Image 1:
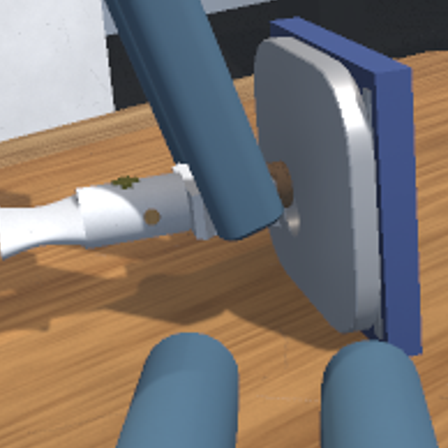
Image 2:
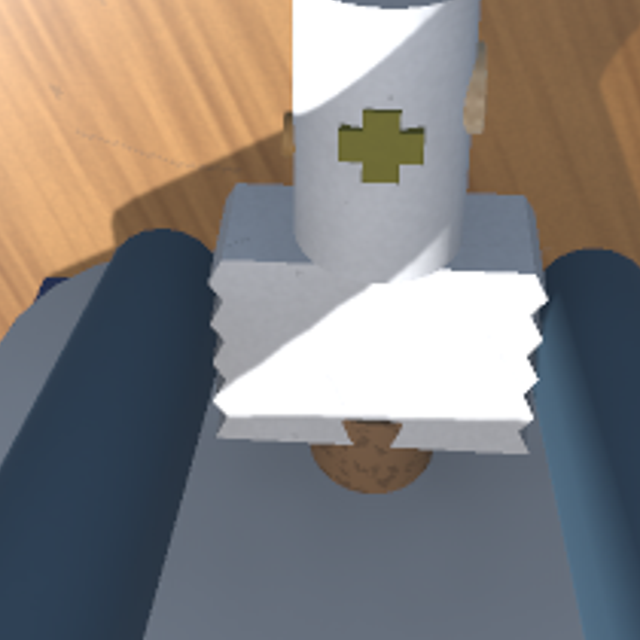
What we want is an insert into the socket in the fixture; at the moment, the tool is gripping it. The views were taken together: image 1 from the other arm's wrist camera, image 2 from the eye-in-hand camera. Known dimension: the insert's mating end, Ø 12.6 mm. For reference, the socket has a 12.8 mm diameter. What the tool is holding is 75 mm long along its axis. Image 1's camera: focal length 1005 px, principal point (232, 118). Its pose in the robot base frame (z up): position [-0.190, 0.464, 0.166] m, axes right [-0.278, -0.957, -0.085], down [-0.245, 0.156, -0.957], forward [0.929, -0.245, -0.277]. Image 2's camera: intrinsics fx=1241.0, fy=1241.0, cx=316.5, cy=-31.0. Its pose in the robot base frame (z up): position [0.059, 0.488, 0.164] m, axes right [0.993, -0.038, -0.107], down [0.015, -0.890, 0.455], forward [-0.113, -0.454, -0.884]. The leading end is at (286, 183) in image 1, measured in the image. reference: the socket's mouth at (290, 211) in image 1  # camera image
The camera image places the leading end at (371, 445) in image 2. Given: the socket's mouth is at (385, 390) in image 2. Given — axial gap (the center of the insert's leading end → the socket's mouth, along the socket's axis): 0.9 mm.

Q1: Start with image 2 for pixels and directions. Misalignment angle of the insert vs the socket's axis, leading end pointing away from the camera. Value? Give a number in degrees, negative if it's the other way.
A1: 0

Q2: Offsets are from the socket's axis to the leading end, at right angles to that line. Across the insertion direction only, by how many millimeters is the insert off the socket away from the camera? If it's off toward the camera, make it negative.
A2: -8.2 mm
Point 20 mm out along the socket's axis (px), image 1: (219, 224)
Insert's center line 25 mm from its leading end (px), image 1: (194, 199)
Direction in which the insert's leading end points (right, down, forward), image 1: [0.97, -0.15, 0.21]
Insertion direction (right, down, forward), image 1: [0.96, -0.16, 0.25]
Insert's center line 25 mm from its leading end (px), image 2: (377, 251)
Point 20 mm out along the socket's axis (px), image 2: (383, 244)
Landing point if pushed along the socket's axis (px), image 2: (371, 451)
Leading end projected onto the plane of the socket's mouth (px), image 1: (289, 183)

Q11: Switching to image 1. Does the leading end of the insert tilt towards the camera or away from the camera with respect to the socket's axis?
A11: Towards

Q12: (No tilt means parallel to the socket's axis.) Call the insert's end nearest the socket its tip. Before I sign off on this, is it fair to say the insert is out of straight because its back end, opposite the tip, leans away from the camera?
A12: Yes
